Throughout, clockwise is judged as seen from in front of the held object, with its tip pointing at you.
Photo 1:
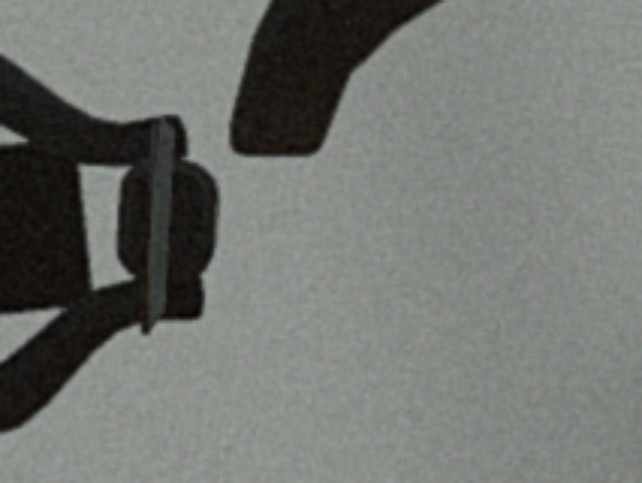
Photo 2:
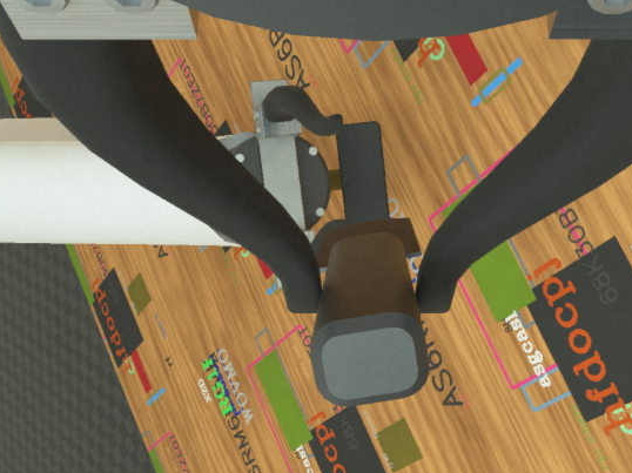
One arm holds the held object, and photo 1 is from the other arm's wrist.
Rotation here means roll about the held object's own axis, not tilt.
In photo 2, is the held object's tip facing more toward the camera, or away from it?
away
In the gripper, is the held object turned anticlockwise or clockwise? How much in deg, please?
10° clockwise
